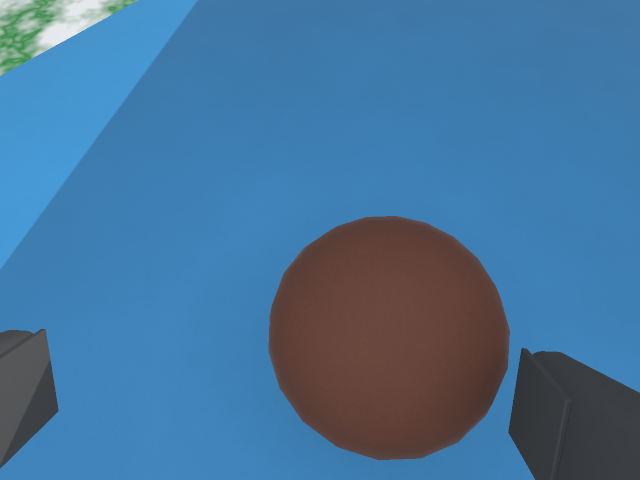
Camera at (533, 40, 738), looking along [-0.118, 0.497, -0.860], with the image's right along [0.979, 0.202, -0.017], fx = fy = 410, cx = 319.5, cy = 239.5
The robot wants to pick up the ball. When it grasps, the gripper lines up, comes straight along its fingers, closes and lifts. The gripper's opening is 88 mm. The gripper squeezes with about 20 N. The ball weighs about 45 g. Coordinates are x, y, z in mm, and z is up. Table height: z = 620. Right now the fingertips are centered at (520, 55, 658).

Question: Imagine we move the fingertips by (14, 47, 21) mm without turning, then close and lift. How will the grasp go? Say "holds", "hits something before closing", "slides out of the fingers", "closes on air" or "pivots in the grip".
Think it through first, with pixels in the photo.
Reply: Open fingertips: (176, 129) and (622, 138)
Their height above the table: 59 mm
Way in: clear.
Between the pads: nothing. They close 9 mm to the side of it.
Answer: closes on air
